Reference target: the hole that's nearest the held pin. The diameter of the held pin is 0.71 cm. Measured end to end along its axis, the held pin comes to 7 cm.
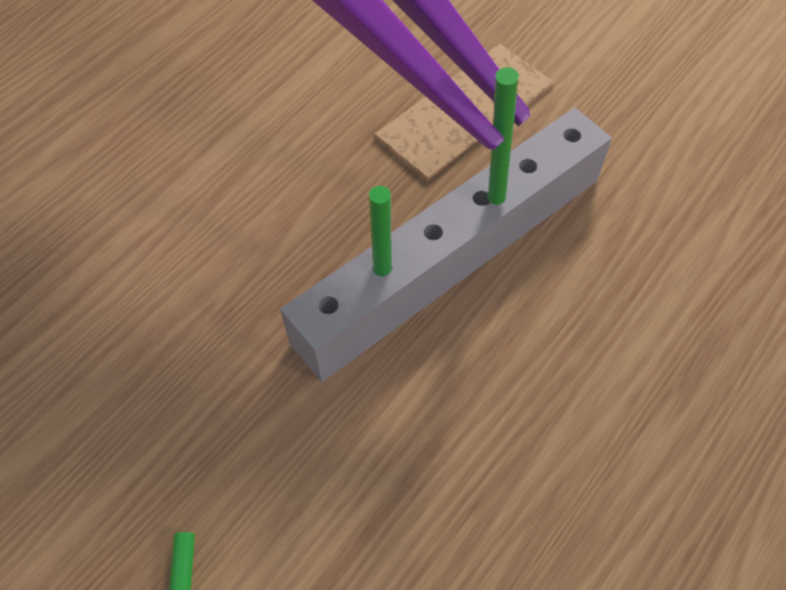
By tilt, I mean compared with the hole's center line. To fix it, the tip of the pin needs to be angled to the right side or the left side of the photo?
It needs to be angled to the left side.

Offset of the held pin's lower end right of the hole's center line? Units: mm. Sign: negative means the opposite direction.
5.7

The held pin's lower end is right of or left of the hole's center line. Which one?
Right

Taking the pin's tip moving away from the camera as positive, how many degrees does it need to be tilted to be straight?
-4°

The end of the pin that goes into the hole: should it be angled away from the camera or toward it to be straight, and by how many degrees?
Toward the camera, 4°
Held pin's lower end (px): (496, 197)
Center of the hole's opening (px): (481, 198)
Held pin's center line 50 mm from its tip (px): (503, 115)
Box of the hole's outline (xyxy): [472, 190, 491, 206]
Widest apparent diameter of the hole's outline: 19 px
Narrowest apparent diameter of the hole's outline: 15 px
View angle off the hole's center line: 37 deg
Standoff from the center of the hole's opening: 3.0 mm
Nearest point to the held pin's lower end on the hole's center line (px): (482, 193)
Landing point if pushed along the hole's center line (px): (496, 201)
